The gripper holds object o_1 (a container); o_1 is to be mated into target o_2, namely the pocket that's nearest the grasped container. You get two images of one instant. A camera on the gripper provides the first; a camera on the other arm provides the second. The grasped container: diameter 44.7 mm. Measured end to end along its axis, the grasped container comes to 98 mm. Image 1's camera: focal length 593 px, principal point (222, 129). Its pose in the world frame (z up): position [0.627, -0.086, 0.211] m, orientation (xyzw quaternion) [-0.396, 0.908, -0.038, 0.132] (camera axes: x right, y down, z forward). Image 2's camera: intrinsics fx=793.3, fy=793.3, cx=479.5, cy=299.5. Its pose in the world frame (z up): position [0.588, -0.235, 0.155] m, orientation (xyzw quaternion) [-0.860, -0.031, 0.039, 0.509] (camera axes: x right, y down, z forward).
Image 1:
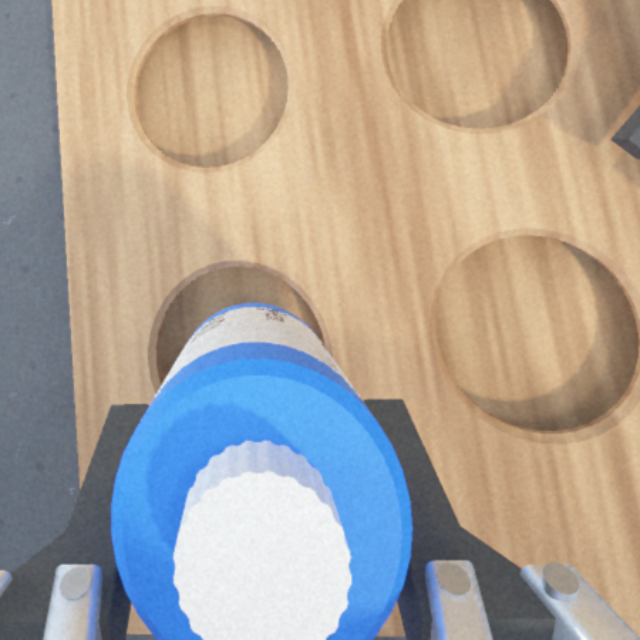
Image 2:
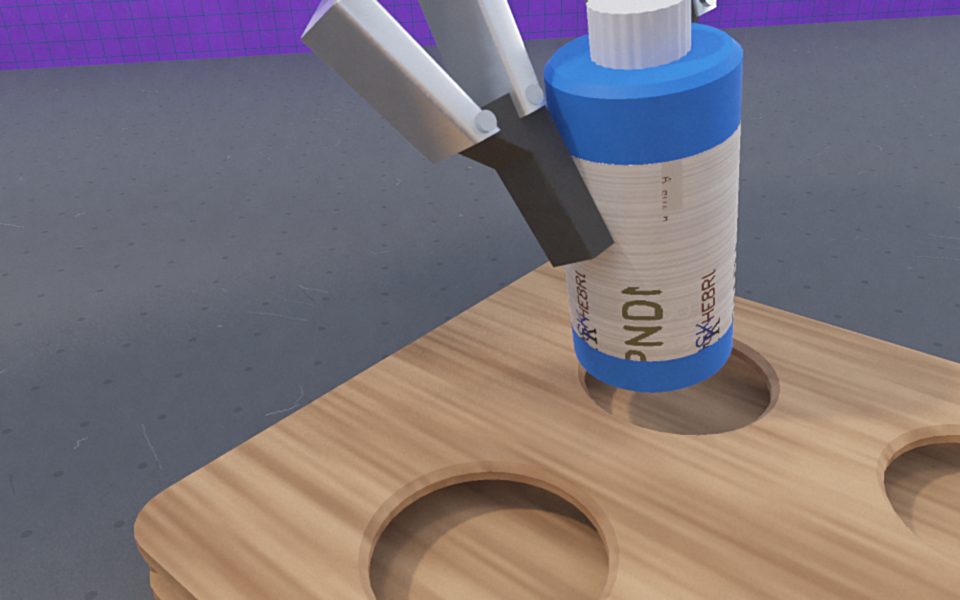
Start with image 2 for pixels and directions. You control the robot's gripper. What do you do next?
Tilt the container's back end 5 degrees right and 8 degrees away from the camera, pivoting on its leading end. Move the container 7.8 mm right and 3.5 mm away from the camera. Then guide it straight in.
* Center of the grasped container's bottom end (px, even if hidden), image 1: (254, 382)
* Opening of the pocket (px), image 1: (237, 356)
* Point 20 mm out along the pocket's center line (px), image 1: (224, 370)
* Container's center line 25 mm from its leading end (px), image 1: (255, 406)
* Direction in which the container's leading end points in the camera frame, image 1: [0.04, 0.18, 0.98]
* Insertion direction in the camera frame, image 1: [0.21, 0.17, 0.96]
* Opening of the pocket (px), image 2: (676, 373)
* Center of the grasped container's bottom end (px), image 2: (651, 344)
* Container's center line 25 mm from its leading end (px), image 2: (648, 273)
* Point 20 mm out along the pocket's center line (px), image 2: (682, 315)
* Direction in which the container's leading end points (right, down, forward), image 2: [0.15, 0.80, 0.57]
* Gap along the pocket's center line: 11.3 mm
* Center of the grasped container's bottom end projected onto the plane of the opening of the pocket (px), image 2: (648, 377)
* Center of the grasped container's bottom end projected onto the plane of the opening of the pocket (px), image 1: (260, 373)
